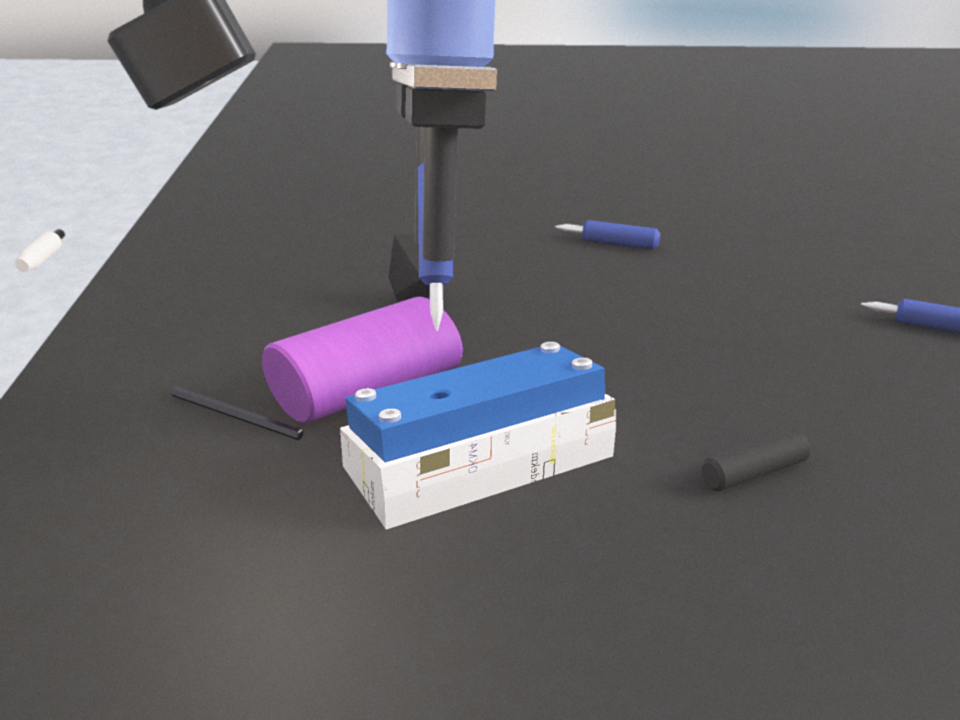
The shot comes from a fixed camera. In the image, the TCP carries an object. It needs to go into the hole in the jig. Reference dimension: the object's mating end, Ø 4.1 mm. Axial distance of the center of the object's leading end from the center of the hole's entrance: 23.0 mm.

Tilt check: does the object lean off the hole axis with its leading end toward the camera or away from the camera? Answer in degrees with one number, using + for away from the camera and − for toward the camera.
-25

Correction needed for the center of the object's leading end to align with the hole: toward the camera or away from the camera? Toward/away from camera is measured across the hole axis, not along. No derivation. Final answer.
away

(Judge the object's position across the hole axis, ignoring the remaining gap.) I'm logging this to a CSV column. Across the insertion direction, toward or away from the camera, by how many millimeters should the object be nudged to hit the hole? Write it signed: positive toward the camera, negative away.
-2.5

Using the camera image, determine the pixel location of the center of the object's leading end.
(436, 331)

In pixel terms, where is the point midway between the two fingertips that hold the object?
(433, 249)

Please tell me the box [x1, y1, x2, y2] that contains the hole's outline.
[428, 390, 449, 398]

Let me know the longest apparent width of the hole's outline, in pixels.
20 px

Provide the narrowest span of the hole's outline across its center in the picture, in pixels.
8 px

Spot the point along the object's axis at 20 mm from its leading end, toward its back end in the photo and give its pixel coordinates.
(436, 269)

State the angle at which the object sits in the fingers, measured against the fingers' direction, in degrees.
23 deg

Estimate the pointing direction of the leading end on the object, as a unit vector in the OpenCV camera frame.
[0.02, 1.00, -0.09]

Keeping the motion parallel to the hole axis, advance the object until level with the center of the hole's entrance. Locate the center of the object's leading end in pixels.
(443, 396)

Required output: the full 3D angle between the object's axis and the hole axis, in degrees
26 deg
